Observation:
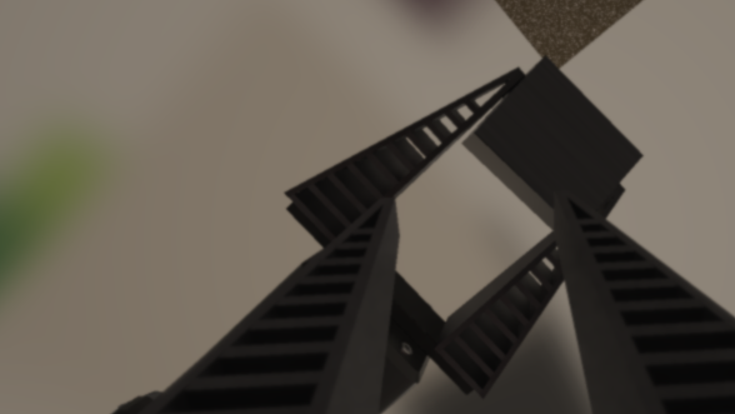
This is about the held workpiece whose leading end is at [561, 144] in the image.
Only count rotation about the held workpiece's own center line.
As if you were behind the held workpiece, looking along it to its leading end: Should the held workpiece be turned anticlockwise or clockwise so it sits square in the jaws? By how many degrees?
anticlockwise, 5°
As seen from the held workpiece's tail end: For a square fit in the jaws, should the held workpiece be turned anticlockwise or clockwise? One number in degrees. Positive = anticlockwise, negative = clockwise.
5
